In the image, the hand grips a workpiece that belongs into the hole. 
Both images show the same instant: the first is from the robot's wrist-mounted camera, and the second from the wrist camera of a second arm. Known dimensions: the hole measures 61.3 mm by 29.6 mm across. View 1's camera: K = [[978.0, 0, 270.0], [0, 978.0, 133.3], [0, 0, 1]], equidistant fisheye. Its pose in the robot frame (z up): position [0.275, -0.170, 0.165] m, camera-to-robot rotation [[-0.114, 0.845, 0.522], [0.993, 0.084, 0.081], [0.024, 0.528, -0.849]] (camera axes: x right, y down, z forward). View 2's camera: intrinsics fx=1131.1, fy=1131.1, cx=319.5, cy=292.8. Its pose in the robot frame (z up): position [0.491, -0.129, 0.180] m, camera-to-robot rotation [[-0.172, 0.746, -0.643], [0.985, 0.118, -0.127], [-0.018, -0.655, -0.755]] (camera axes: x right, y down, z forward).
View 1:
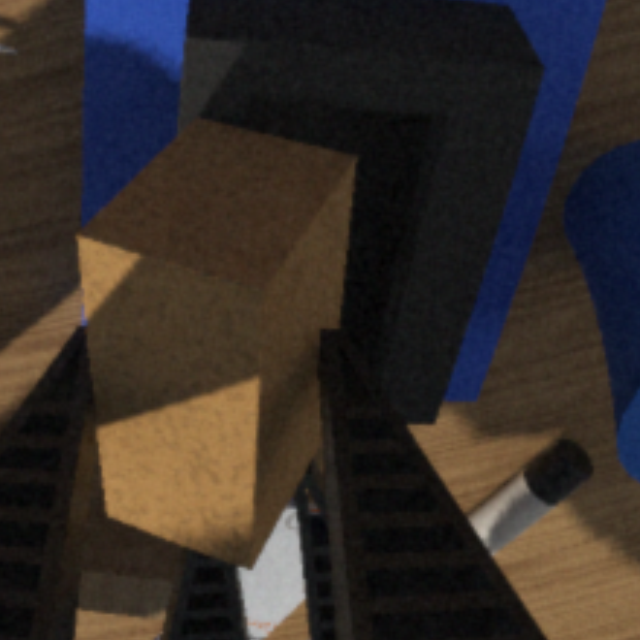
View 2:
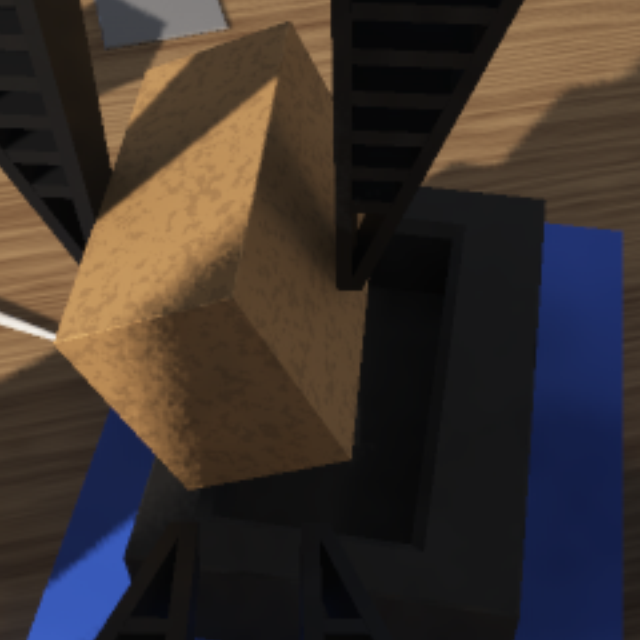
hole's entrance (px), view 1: (314, 266)
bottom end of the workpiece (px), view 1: (267, 286)
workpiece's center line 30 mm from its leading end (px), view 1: (186, 403)
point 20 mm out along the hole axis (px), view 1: (321, 348)
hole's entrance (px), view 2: (343, 356)
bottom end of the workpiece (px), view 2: (291, 323)
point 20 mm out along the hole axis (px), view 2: (342, 273)
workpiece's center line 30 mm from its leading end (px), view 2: (198, 189)
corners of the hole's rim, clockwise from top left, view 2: (289, 213), (453, 231), (411, 537), (209, 508)
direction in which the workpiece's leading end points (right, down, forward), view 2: [0.42, 0.65, 0.64]
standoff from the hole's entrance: 6.4 mm
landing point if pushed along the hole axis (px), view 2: (293, 348)
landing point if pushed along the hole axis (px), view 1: (266, 262)
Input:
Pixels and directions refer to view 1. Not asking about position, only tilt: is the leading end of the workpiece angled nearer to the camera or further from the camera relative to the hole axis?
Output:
further
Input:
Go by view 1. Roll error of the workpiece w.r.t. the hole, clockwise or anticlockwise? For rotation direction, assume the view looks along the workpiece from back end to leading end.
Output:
anticlockwise
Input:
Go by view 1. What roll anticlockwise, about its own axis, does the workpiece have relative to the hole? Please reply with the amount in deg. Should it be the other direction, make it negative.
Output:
+4.7
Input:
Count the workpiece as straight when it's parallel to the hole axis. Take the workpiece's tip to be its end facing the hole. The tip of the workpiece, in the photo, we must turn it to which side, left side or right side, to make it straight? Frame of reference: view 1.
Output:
left
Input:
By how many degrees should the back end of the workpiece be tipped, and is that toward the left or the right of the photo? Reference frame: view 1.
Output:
23.9°, toward the right.
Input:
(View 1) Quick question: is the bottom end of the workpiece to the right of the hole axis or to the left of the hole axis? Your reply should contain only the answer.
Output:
left
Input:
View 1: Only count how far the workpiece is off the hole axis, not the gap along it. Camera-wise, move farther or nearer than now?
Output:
Farther
